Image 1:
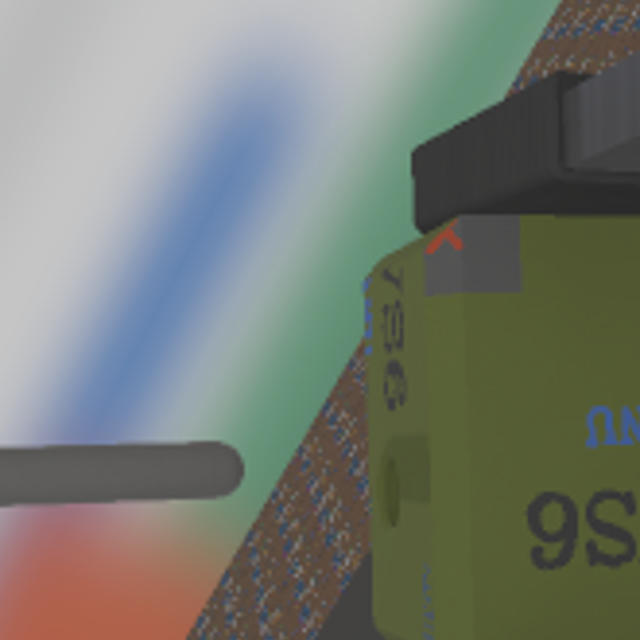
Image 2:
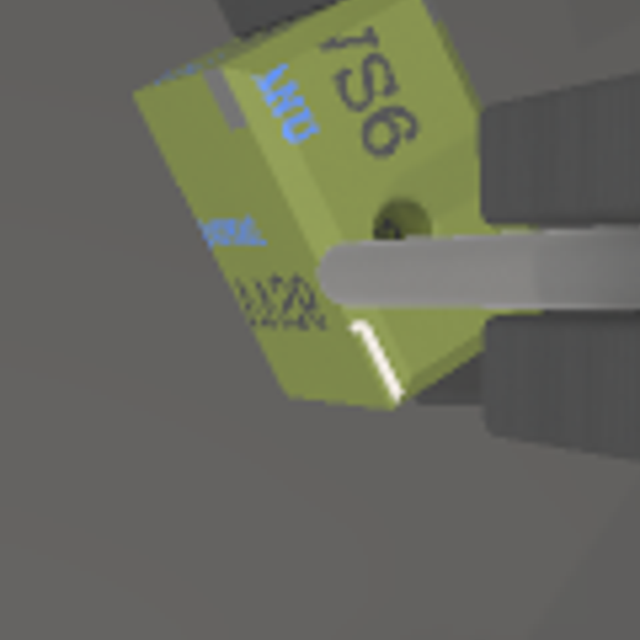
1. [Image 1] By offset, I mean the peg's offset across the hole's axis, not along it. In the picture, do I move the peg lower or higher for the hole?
Move it lower in the picture.

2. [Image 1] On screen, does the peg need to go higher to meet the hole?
No

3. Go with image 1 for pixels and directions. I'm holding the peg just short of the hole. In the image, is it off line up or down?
up

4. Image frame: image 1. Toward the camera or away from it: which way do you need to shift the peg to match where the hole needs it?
Toward

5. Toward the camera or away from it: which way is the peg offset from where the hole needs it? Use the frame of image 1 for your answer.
Away
